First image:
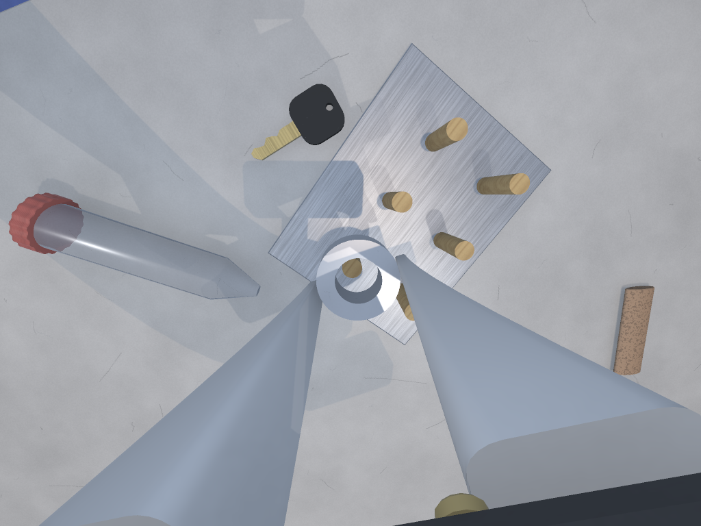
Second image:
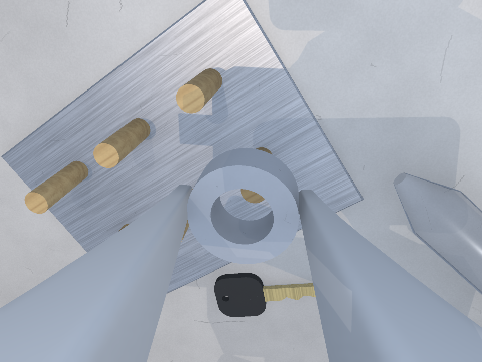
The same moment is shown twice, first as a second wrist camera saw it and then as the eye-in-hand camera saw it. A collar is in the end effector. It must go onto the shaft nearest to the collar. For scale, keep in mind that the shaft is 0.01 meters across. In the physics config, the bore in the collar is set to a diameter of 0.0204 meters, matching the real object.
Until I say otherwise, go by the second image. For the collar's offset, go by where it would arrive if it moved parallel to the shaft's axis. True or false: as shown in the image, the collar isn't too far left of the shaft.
False
